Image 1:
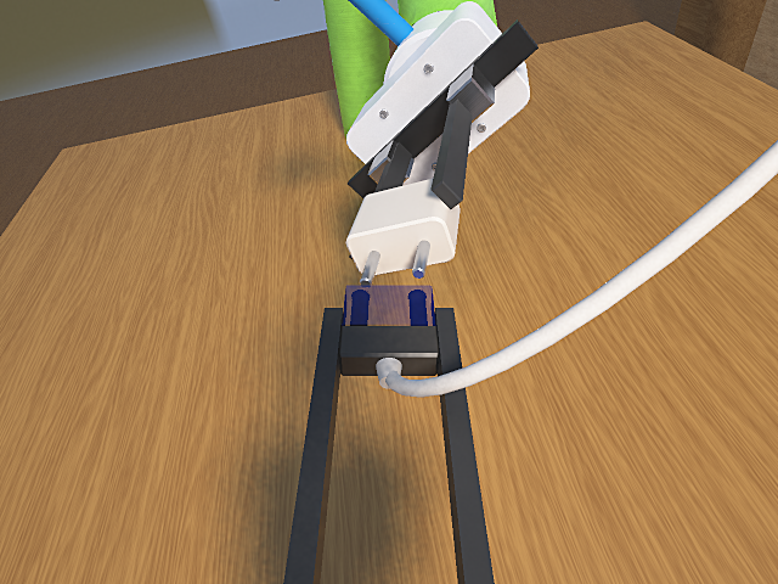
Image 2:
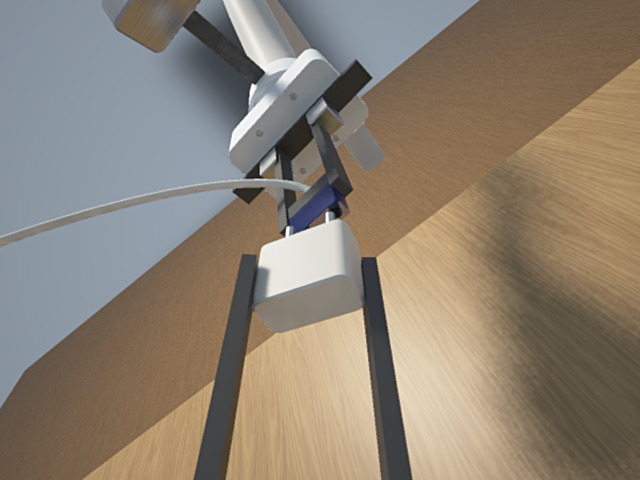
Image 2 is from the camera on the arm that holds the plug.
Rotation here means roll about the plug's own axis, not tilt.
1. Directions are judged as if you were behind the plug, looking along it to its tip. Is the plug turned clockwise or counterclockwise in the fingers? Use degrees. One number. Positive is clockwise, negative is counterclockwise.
-26.5

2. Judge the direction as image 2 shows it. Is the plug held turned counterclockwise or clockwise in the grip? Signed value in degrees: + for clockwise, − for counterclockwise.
-26.5

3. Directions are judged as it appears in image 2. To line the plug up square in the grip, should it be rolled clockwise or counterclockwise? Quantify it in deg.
clockwise, 26.5°

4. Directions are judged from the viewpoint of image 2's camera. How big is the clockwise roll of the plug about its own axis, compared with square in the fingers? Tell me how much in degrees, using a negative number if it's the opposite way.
-26.5
